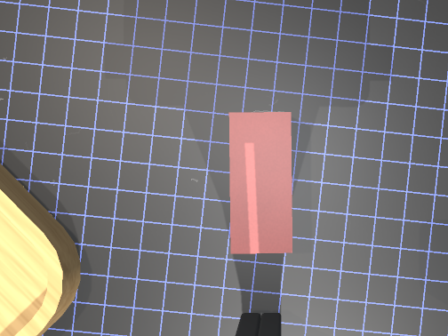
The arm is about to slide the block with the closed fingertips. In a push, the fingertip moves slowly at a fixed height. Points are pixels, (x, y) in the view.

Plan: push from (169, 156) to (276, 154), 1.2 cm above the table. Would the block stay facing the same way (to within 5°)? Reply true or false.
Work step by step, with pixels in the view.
In the view, it goes mostly right.
The center of mass is at (262, 180).
The push's line passes above the center of mass.
Pushing right, above the center of mass, turns it clockwise.
Answer: false
